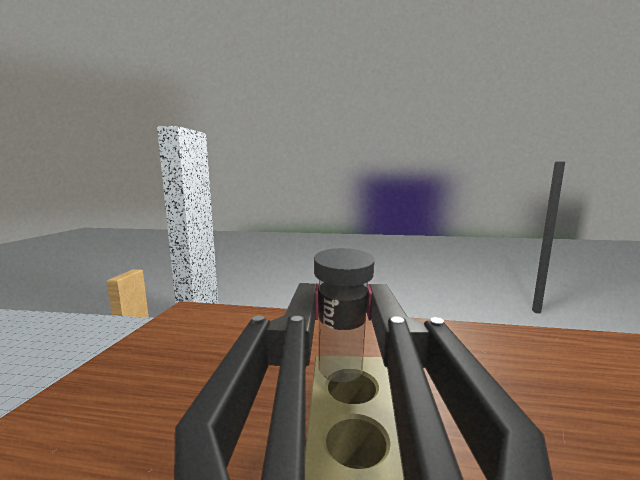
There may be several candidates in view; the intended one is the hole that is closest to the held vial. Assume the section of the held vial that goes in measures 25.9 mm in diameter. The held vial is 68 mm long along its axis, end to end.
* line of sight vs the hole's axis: 54°
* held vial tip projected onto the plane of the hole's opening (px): [340, 384]
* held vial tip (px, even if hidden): [340, 367]
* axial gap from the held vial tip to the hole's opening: 11 mm

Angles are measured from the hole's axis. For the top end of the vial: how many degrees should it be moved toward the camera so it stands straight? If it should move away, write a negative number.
-5°
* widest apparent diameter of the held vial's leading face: 40 px
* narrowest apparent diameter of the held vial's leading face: 27 px
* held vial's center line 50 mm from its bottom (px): [343, 289]
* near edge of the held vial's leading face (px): [339, 382]
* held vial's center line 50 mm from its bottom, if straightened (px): [341, 286]
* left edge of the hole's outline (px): [327, 383]
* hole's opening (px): [351, 385]
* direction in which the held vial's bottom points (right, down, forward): [-0.01, 0.95, 0.30]
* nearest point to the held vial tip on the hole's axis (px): [352, 368]

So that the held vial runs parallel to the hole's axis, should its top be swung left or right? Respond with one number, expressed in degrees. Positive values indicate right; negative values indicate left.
-1
